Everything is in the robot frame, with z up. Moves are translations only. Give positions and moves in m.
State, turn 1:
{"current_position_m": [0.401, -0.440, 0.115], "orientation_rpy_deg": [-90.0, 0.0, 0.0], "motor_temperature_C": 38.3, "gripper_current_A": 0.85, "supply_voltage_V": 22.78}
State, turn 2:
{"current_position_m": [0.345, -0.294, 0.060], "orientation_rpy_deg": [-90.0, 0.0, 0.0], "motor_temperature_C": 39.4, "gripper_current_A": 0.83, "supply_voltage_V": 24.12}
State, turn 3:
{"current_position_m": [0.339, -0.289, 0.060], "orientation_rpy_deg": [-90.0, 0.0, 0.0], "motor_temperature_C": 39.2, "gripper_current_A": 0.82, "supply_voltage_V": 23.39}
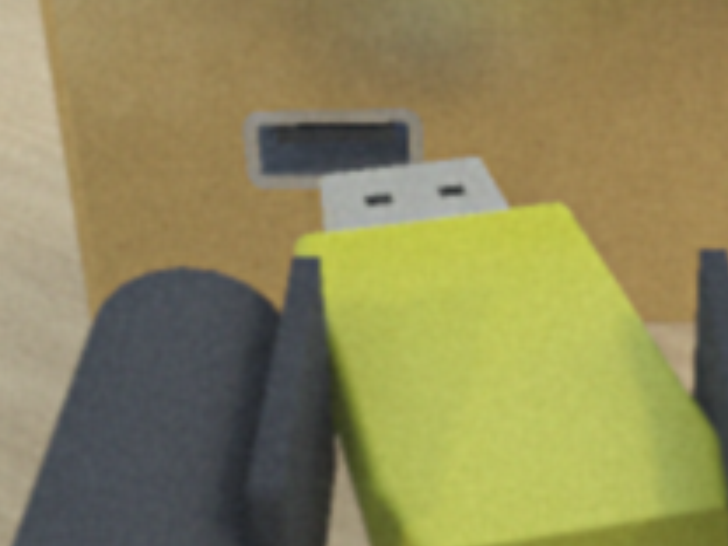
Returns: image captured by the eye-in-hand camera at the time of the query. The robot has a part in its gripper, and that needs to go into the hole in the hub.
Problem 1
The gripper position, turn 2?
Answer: [0.345, -0.294, 0.060]
